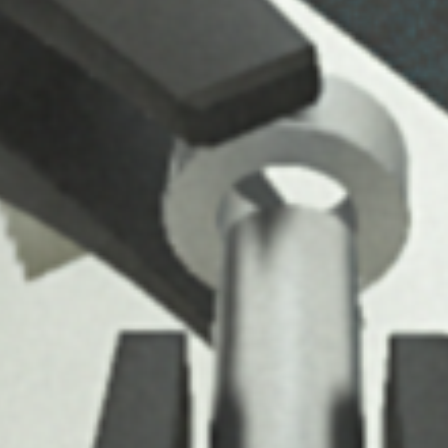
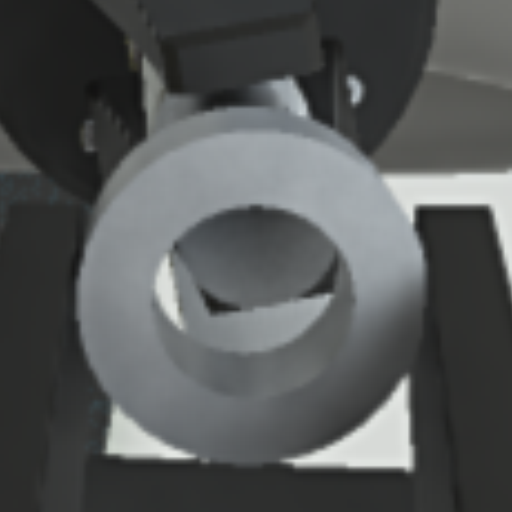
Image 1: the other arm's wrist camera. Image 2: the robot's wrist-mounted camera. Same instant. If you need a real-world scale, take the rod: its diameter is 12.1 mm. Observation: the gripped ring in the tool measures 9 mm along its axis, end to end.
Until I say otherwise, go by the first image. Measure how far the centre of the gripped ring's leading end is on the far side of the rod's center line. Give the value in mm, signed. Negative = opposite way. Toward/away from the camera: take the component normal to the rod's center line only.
1.6
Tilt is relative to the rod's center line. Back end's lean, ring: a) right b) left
a
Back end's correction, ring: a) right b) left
b
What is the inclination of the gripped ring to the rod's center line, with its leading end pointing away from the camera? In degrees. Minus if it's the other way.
-1
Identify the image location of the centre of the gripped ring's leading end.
(286,222)
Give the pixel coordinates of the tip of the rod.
(288,256)
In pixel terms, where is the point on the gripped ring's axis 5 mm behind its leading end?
(289,188)
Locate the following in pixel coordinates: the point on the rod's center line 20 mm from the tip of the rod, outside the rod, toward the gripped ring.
(290,118)
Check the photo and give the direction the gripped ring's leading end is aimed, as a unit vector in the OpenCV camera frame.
[-0.04, 0.68, -0.73]
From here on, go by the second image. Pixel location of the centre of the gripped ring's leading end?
(245,265)
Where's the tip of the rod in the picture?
(259,231)
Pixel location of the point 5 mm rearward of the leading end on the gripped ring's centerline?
(250,286)
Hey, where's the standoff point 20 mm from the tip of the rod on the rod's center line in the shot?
(289,330)
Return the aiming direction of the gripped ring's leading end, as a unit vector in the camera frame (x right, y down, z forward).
[-0.07, -0.24, 0.97]
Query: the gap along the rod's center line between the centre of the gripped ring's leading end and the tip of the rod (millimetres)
6.3 mm
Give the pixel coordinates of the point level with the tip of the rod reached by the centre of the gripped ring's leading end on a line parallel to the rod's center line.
(238,237)
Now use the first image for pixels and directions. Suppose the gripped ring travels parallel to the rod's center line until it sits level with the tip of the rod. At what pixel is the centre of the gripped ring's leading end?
(286,270)
